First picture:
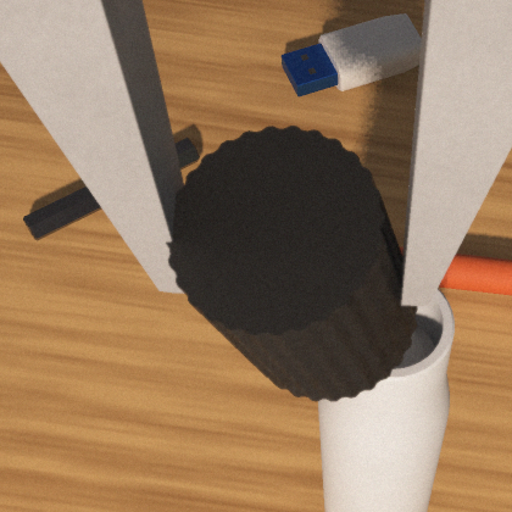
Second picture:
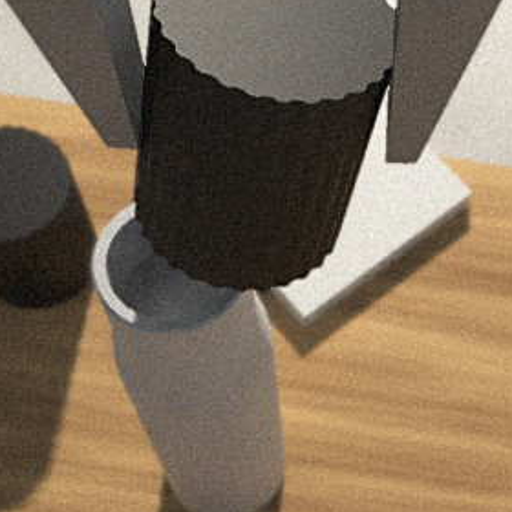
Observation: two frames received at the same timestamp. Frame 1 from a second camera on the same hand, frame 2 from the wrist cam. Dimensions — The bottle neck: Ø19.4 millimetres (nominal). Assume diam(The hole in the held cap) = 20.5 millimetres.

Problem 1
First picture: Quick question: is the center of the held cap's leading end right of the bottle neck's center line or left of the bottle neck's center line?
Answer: Left

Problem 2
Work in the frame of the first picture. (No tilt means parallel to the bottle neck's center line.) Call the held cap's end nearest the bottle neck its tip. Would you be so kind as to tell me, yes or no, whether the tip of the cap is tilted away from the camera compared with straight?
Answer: Yes

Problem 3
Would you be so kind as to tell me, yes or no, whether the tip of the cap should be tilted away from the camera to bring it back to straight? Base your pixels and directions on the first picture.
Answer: No

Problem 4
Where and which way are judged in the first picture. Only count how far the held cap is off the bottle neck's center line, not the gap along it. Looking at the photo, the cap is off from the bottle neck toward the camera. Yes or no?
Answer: Yes

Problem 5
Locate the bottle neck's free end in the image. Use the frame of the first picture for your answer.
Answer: [390, 321]

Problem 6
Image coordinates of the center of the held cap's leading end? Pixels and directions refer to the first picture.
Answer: [330, 316]

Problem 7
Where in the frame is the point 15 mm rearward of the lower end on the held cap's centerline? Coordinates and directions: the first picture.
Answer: [305, 277]

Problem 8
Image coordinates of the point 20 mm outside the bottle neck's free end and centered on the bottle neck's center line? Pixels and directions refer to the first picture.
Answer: [396, 243]

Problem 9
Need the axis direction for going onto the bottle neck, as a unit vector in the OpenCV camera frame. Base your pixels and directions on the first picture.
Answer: [-0.06, 0.39, 0.92]

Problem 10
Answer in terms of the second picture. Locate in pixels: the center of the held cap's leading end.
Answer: [239, 208]

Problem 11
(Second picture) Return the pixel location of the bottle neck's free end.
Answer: [170, 261]

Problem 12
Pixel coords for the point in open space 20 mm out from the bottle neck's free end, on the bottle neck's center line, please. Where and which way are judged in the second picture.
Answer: [147, 177]

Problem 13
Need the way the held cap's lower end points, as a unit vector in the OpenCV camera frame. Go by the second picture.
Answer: [-0.25, 0.56, 0.79]

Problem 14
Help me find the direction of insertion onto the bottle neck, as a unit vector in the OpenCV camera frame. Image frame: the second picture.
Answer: [-0.06, 0.39, 0.92]

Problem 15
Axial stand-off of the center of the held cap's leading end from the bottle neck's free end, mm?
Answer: 7 mm

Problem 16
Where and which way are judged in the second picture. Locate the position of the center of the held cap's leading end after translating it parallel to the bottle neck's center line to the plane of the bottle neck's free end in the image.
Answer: [243, 236]

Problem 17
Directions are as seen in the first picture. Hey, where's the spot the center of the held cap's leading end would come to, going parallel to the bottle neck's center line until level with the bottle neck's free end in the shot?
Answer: [331, 341]
